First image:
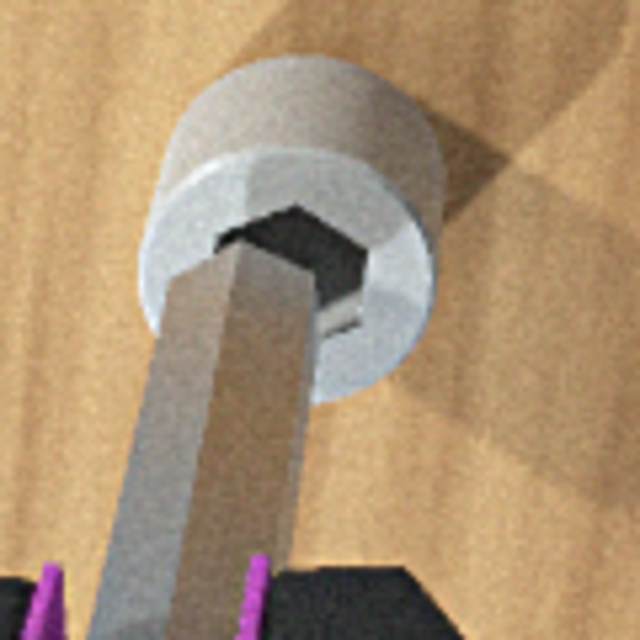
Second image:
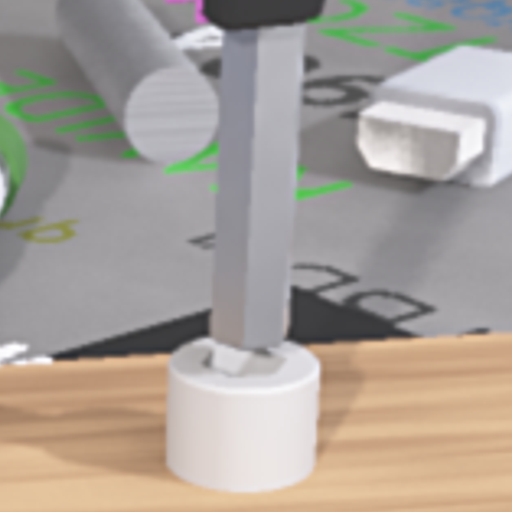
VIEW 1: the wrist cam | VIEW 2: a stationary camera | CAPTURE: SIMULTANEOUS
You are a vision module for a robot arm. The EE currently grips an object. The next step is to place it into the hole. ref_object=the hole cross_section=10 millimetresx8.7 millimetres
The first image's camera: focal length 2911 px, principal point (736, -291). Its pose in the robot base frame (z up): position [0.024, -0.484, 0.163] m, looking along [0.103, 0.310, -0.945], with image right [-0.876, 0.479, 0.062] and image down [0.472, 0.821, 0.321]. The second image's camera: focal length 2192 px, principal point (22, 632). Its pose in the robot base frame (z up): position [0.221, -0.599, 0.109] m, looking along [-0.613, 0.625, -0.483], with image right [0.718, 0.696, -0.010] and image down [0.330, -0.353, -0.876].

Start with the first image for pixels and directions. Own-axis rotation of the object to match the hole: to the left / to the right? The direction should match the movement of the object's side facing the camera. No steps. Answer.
right
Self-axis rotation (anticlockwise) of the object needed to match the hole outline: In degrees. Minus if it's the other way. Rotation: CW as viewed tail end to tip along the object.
-8.8
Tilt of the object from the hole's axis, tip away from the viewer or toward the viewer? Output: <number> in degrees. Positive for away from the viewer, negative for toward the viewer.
-0.5
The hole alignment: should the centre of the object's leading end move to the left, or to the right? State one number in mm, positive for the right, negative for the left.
+2.1
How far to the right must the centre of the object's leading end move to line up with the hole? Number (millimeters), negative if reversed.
+2.1
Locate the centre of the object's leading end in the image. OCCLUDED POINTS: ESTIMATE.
(245, 307)
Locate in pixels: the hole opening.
(288, 280)
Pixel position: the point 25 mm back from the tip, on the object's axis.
(195, 582)
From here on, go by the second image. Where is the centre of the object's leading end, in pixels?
(248, 338)
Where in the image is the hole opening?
(243, 361)
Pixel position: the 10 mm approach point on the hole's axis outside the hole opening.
(247, 275)
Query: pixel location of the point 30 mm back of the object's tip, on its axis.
(262, 64)
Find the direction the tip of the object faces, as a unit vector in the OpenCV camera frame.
[0.00, 0.88, 0.48]
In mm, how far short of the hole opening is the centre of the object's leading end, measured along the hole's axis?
3.5 mm
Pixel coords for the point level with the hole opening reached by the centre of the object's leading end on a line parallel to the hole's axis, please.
(247, 368)
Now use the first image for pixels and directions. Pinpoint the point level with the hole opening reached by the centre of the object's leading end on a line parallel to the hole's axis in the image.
(251, 275)
